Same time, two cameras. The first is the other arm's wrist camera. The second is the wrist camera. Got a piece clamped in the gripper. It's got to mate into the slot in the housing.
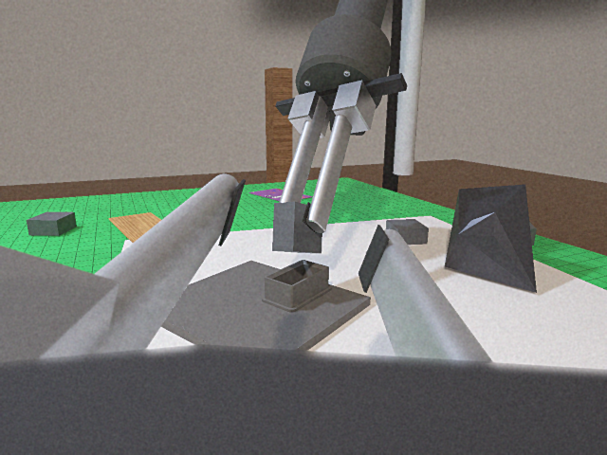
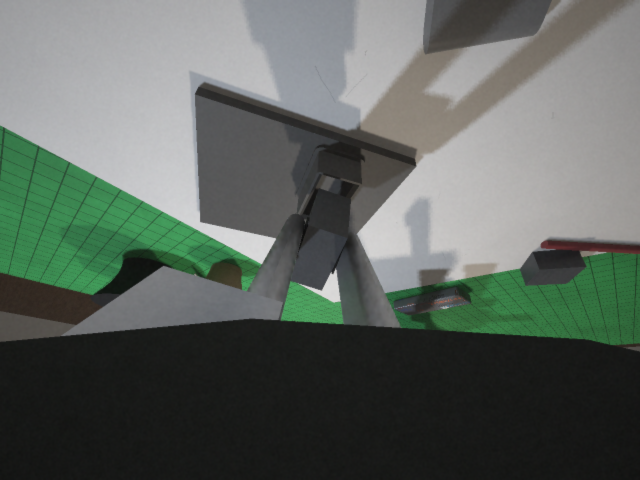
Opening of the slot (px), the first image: x=297, y=271
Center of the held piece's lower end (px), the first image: x=297, y=252
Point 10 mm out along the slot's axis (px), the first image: x=297, y=257
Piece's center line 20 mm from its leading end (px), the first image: x=298, y=222
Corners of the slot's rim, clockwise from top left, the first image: x=270, y=276, x=303, y=261, x=323, y=267, x=291, y=283
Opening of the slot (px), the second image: x=326, y=202
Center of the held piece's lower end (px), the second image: x=324, y=220
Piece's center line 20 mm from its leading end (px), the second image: x=319, y=245
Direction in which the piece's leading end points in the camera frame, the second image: [0.13, -0.61, 0.78]
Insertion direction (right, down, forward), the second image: [0.05, -0.85, 0.52]
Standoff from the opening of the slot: 13.1 mm
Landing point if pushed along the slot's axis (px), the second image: x=325, y=201
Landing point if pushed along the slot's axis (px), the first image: x=297, y=270

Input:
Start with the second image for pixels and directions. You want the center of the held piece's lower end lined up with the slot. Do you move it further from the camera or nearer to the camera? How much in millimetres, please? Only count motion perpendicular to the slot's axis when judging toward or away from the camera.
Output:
1.6 mm further

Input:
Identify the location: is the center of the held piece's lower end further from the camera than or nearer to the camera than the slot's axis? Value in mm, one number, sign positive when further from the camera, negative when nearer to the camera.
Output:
-1.6

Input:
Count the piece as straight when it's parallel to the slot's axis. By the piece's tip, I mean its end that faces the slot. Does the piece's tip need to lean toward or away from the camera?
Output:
It needs to lean toward the camera.

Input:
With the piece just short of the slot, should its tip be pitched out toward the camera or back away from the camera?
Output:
Out toward the camera

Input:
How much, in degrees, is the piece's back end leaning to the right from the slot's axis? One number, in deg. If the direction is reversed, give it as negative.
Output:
-5

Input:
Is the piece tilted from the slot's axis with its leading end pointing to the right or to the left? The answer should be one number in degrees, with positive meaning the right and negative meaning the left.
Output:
5

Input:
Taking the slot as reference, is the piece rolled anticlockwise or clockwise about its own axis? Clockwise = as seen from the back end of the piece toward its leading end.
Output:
Anticlockwise

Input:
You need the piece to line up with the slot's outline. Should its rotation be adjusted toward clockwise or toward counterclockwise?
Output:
It should be adjusted toward clockwise.

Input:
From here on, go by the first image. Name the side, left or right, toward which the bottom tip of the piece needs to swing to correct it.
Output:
right

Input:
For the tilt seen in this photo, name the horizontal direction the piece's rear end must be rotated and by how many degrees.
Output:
Left, 2°
